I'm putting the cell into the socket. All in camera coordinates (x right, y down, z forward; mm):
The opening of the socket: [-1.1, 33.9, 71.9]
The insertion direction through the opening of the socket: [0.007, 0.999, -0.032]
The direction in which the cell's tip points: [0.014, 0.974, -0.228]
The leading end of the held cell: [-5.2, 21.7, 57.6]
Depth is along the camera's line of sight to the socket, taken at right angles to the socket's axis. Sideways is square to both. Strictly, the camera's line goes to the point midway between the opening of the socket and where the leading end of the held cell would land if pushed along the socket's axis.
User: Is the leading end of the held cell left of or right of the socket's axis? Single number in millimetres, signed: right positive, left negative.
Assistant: -4.7

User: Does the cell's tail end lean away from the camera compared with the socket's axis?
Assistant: Yes

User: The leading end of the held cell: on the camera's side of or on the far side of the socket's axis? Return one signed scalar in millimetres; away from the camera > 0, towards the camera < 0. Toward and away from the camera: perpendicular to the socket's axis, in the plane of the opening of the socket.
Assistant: -14.5
